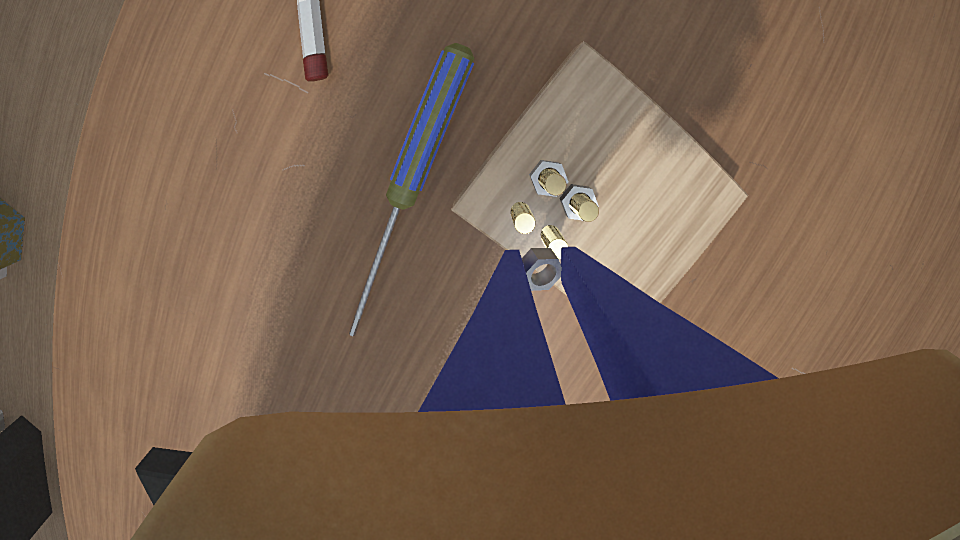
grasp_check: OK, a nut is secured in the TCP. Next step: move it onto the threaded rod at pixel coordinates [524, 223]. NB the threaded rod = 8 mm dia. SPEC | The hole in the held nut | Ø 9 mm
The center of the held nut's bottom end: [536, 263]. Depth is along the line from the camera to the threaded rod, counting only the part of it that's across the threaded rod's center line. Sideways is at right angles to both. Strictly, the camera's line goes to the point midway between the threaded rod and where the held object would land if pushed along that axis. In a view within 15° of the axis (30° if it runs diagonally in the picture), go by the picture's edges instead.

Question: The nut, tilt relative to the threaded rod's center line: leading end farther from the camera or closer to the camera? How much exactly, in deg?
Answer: 24° closer

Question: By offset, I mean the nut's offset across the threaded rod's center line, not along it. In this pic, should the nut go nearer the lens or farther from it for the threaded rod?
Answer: Nearer

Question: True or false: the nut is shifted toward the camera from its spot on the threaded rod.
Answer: False

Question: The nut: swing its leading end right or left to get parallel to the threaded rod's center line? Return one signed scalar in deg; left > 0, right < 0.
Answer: -8

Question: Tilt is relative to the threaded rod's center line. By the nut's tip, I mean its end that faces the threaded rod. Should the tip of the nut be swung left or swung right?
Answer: It should be swung right.
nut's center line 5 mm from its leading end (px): [541, 271]
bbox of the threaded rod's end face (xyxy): [514, 212, 535, 233]
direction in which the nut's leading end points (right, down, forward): [-0.28, -0.60, 0.75]
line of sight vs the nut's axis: 44°
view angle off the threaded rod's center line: 14°
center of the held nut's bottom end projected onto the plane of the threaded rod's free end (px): [532, 253]
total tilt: 26°
